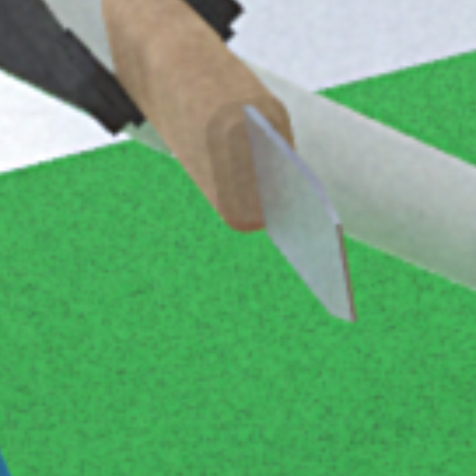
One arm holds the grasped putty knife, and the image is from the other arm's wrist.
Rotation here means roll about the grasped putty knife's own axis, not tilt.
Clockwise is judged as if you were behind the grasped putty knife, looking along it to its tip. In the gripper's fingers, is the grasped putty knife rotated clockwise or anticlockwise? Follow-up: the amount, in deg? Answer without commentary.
anticlockwise, 31°
